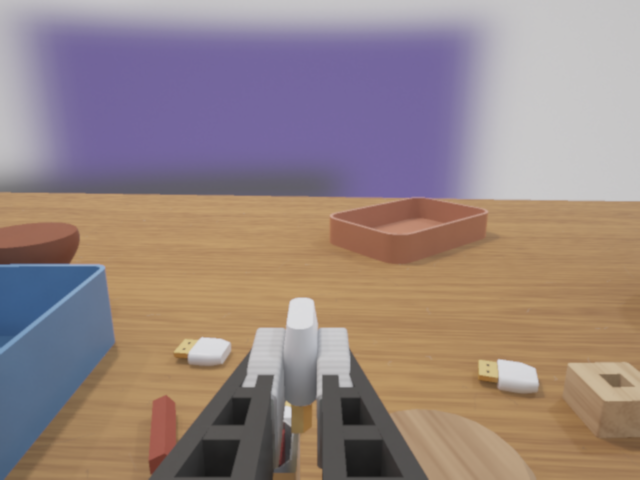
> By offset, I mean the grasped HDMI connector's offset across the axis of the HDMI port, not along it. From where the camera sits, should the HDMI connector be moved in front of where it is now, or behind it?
in front
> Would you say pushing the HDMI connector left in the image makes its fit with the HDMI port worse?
No
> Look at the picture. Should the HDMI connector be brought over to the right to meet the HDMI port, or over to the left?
left
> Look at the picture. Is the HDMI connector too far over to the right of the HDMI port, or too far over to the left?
right
